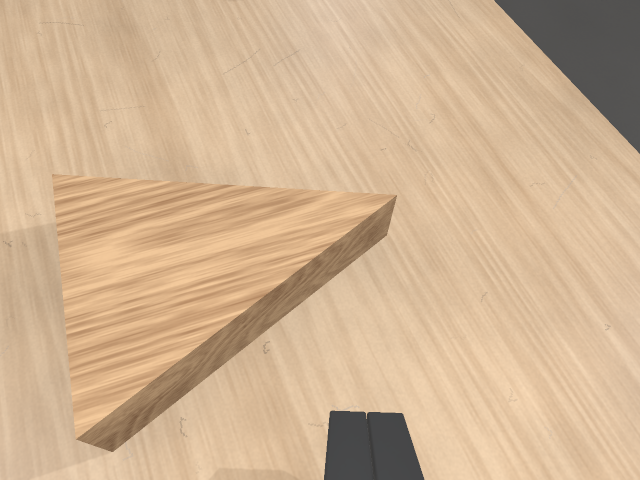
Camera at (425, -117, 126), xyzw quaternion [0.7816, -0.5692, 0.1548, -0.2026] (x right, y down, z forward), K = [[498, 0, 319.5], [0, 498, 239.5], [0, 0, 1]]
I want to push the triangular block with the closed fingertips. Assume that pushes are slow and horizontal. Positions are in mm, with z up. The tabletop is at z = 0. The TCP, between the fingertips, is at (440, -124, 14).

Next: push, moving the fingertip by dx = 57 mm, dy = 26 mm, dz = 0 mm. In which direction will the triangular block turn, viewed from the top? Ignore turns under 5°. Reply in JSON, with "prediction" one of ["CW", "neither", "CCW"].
{"prediction": "CCW"}
